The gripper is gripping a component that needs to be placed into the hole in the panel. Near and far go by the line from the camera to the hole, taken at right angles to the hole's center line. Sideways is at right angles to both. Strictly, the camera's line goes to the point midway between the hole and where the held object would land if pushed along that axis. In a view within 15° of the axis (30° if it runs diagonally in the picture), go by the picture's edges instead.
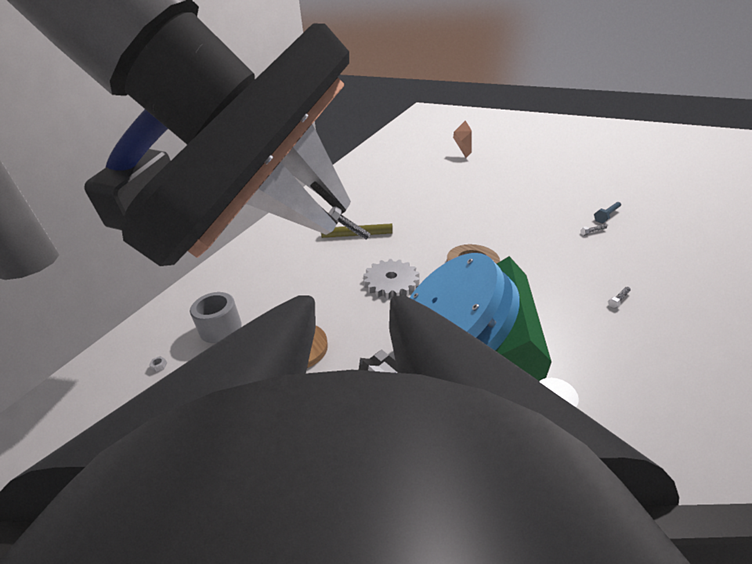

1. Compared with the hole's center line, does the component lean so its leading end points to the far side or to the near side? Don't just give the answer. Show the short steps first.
If it were straight, the component would be seen about 73° from end-on
It's seen about 67° from end-on
Its rear end leans 73 - 67 = 6° to the near side, so its leading end points to the far side
Answer: Far side
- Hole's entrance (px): (434, 300)
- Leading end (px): (367, 236)
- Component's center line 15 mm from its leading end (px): (348, 223)
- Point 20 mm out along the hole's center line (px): (414, 282)
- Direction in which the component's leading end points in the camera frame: [0.76, 0.46, 0.46]
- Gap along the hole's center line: 64.8 mm
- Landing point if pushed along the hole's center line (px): (435, 299)
